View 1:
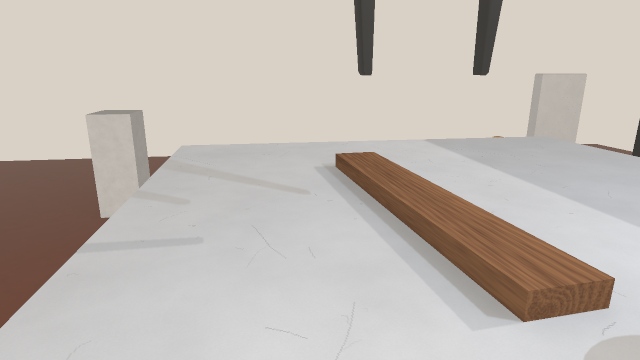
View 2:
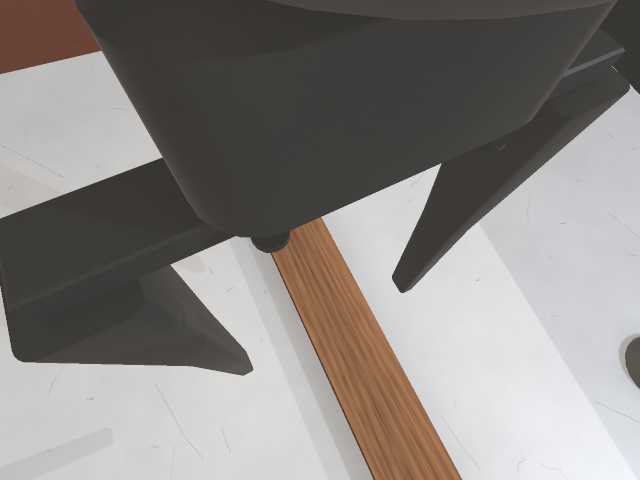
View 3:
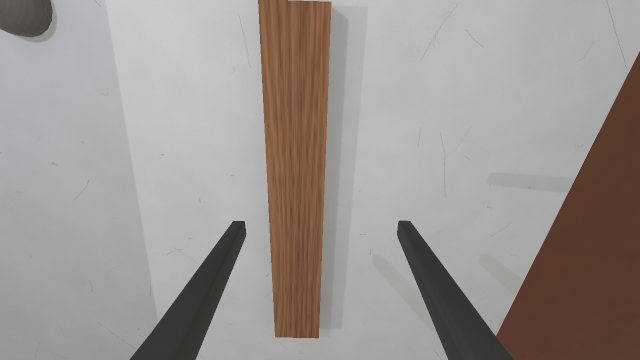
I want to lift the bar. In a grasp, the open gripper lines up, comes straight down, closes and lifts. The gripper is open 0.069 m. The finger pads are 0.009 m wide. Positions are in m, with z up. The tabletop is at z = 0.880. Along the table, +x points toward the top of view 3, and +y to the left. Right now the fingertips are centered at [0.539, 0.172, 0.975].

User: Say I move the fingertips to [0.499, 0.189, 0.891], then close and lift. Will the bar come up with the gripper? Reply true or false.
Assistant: true

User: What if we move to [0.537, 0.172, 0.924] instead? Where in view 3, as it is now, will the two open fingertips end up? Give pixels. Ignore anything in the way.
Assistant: [266, 186] and [376, 186]

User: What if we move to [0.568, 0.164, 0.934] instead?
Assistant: [273, 142] and [399, 142]
